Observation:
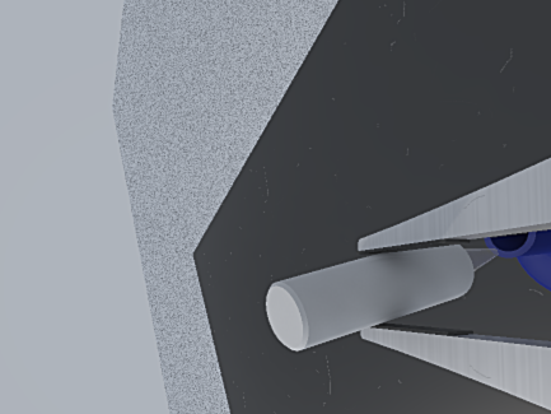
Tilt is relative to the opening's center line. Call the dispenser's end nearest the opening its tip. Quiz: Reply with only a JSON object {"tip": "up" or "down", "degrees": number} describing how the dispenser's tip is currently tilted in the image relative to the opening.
{"tip": "up", "degrees": 8}
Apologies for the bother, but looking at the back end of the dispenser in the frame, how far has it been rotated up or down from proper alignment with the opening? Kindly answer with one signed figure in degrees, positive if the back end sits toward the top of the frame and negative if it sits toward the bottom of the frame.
-8°
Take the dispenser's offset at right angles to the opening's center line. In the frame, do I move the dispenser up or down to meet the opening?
up
